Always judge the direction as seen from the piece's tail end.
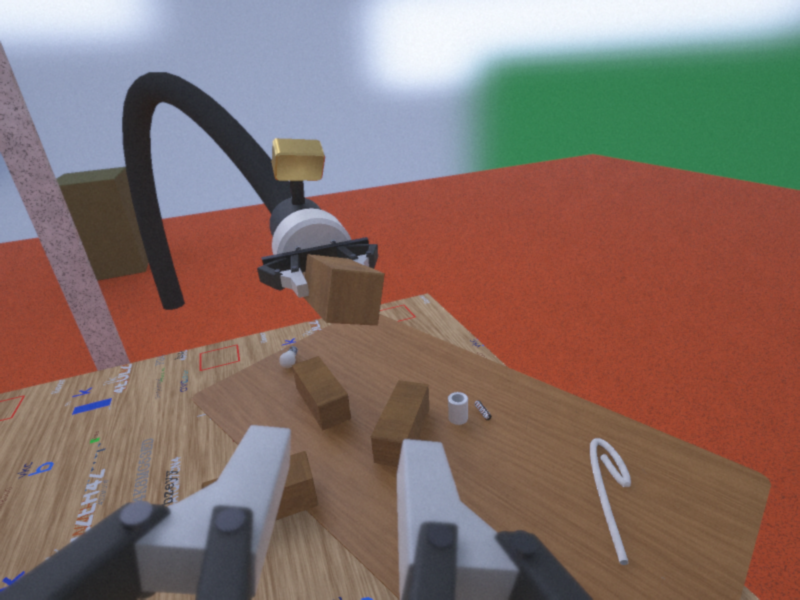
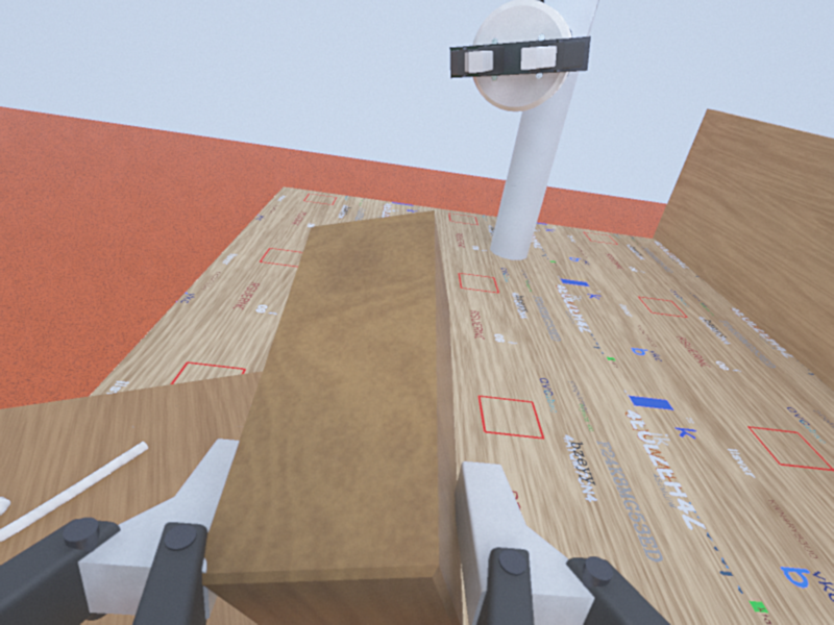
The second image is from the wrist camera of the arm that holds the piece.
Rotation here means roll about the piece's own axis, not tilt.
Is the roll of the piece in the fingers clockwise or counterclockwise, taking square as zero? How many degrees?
Counterclockwise, 17°
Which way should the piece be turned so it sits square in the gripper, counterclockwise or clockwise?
Clockwise
